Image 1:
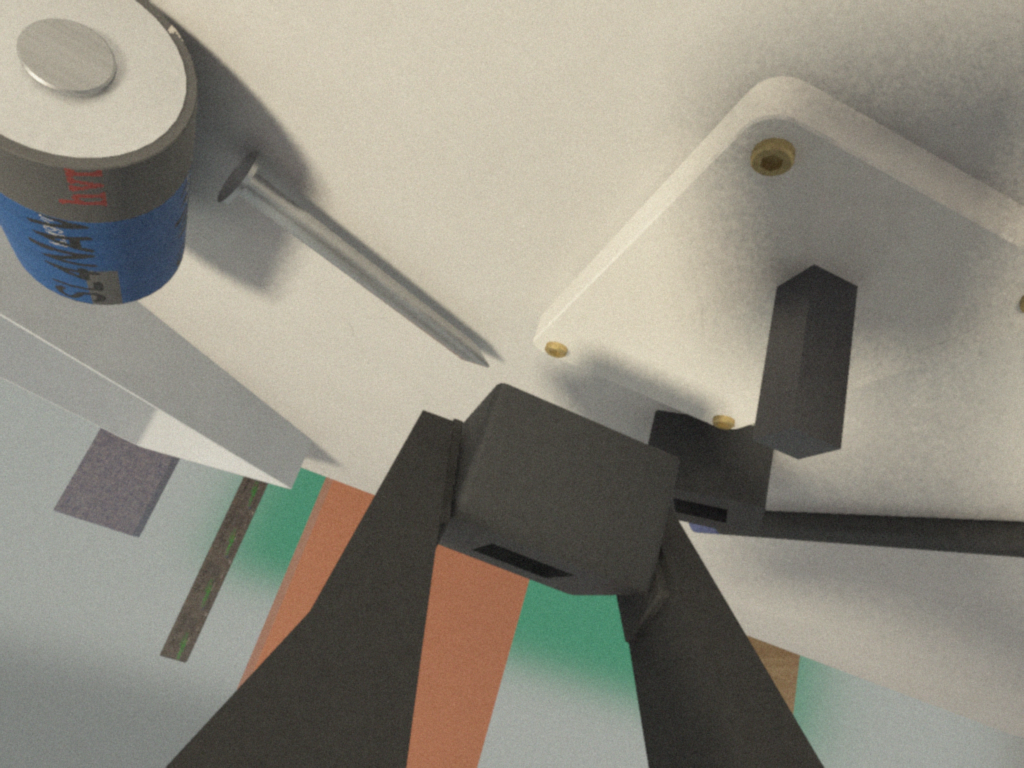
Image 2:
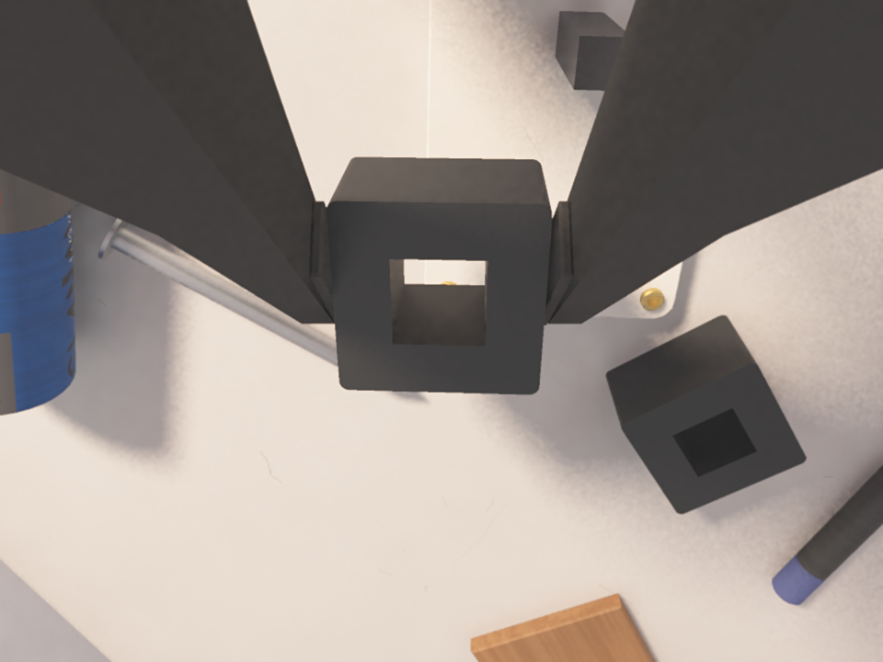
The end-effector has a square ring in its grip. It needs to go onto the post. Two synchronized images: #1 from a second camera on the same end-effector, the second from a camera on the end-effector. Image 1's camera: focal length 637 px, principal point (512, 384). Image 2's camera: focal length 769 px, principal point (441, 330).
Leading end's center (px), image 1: (557, 443)
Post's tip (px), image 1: (795, 444)
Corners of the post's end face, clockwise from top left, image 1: (752, 439), (791, 427), (841, 449), (798, 459)
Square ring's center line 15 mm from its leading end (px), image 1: (533, 522)
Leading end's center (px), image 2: (444, 247)
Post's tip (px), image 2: (602, 64)
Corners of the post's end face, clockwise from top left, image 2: (579, 35), (632, 37), (624, 91), (573, 89)
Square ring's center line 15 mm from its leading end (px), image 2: (440, 284)
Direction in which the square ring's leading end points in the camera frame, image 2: [0.05, -0.49, 0.87]
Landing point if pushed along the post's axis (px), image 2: (444, 241)
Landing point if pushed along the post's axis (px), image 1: (561, 430)
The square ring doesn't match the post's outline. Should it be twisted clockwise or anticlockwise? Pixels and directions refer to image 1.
clockwise
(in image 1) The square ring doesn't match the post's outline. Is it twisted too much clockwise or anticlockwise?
anticlockwise
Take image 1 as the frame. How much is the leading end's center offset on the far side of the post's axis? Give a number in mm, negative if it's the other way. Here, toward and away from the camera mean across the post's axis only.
+17.0
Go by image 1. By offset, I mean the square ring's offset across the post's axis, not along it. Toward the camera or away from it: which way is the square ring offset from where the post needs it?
Away
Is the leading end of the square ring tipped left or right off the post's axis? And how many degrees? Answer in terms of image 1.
1.1 degrees right
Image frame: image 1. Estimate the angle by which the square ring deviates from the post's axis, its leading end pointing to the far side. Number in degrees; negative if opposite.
+1.4
